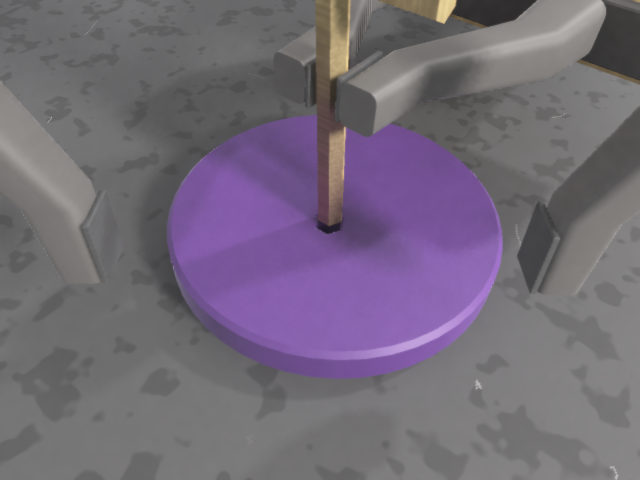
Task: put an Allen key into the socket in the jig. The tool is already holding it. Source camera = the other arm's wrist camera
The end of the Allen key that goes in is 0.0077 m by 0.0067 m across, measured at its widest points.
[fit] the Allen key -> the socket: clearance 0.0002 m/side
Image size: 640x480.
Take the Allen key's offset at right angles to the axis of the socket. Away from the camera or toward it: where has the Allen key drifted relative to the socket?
Away from it
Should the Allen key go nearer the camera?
Yes
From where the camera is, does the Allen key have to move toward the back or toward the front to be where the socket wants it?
front
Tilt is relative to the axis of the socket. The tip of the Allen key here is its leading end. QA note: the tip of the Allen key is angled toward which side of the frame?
Right
